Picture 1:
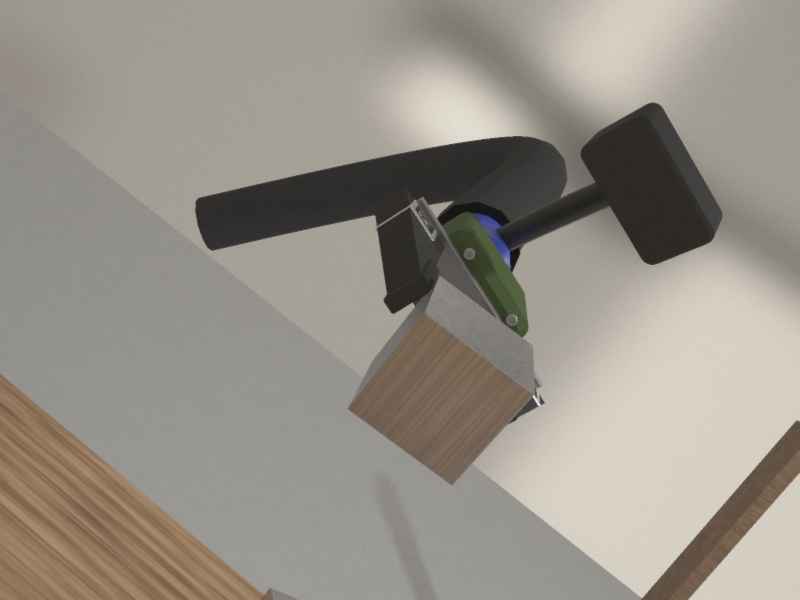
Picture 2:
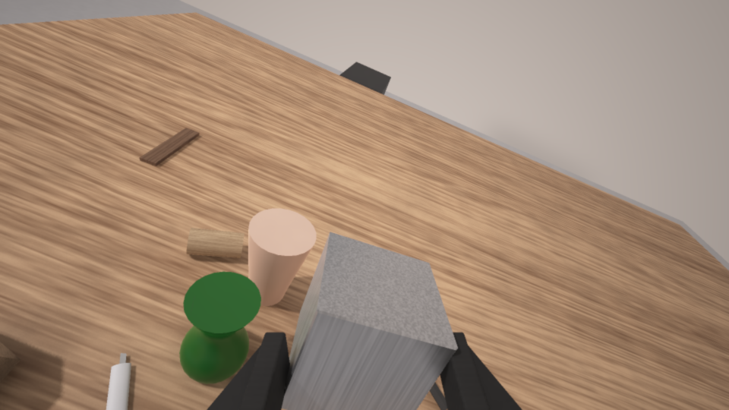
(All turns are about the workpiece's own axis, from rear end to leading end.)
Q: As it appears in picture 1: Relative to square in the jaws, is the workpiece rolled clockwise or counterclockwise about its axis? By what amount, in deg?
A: Counterclockwise, 20°
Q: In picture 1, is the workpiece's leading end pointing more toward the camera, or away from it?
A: Toward
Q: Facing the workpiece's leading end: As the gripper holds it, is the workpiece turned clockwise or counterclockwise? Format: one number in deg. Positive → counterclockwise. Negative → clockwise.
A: 20
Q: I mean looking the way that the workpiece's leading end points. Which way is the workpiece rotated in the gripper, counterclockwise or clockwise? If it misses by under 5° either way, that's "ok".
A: Clockwise
